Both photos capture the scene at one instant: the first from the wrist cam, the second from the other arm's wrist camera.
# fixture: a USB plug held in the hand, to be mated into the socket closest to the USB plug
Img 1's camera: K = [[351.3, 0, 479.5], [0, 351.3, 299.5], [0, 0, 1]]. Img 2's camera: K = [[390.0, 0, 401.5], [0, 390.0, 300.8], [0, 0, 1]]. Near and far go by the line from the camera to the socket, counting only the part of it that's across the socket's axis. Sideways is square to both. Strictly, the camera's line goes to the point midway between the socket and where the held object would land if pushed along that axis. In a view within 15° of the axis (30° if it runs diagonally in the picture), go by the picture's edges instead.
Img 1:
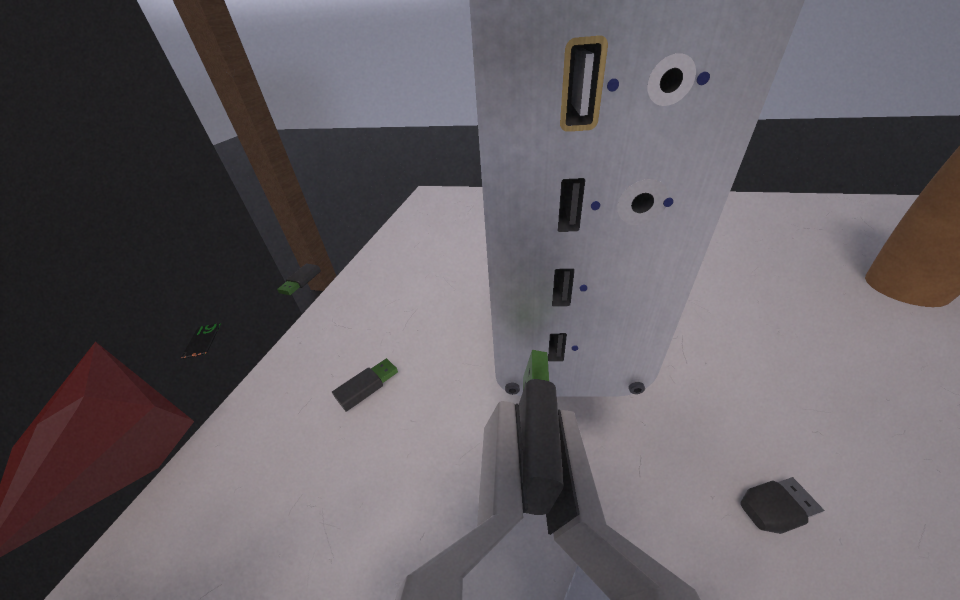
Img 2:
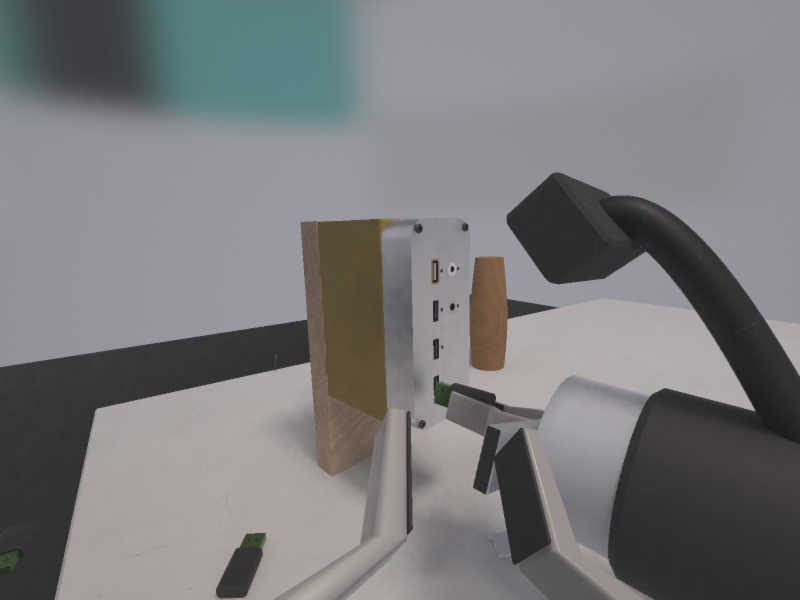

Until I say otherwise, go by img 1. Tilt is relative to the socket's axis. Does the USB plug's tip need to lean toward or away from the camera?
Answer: It needs to lean toward the camera.

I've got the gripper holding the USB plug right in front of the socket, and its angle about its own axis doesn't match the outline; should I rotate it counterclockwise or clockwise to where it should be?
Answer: Rotate it 12° counterclockwise.

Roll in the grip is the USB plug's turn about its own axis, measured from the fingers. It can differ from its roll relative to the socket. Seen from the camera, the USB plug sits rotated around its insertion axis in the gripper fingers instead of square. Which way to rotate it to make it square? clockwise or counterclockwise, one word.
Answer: clockwise

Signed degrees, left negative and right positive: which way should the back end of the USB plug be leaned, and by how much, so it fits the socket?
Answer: +3°

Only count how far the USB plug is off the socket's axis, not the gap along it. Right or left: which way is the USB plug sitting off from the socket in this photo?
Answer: left
